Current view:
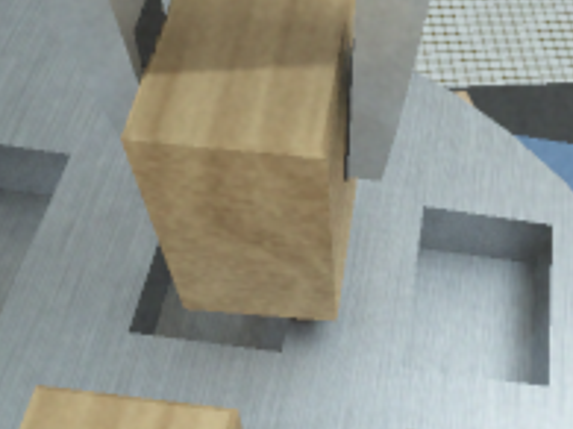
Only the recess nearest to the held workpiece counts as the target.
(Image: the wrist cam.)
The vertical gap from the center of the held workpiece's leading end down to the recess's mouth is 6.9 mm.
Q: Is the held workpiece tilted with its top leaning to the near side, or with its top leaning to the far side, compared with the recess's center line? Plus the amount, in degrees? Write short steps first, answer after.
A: Leading end at (278, 233)
50 mm back along its center line: (252, 63)
If it were straight, that would be at (269, 65)
The difference has a component of 3.8 px to the far side
At about 4.96 px/mm, that's 3.8 / 4.96 = 0.8 mm
Its top leans asin(0.8 / 50) = 1° that way, so its leading end points to the near side
Final answer: Far side, 1 degree
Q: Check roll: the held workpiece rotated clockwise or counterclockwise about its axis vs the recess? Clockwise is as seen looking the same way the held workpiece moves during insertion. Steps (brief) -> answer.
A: Across its leading end, its midline runs from (211, 227) to (344, 238)
Matched to the recess, that would run from (212, 225) to (344, 240)
So it's rolled about 2° counterclockwise
Final answer: Counterclockwise
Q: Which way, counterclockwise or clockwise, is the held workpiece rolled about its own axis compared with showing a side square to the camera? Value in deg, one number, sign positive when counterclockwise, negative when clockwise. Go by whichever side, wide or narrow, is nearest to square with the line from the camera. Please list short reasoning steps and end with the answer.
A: Across its leading end, its midline runs from (211, 227) to (344, 238)
Square to the camera, that would run from (210, 244) to (344, 222)
So it's rolled about 17° clockwise
Final answer: -17
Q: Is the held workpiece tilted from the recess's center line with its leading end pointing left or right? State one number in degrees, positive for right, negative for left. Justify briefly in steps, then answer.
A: Leading end at (278, 233)
50 mm back along its center line: (252, 63)
If it were straight, that would be at (269, 65)
The difference has a component of 16.4 px left
At about 6.75 px/mm, that's 16.4 / 6.75 = 2.4 mm
Its top leans asin(2.4 / 50) = 3° that way, so its leading end points right
Final answer: 3
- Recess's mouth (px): (229, 256)
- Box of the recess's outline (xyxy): [127, 170, 317, 352]
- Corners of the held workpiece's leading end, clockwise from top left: (230, 156), (355, 167), (332, 318), (190, 307)
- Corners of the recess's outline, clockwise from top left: (182, 170), (317, 190), (282, 352), (127, 332)
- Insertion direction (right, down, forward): [-0.16, 0.58, 0.80]
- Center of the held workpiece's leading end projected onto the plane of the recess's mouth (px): (279, 250)
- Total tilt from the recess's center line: 3 degrees
